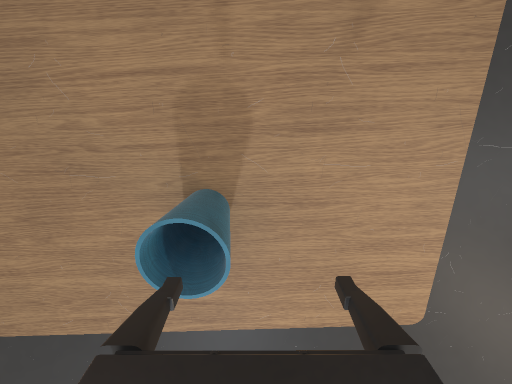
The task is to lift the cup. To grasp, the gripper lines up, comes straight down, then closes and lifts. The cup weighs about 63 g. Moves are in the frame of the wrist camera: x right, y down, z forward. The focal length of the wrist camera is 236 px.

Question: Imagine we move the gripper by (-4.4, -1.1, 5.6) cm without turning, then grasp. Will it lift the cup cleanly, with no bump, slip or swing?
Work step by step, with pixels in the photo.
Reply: Open fingertips: (151, 244) and (260, 243)
Their height above the table: 7.5 cm
Way in: a finger hits the cup at (140, 263).
Answer: No.
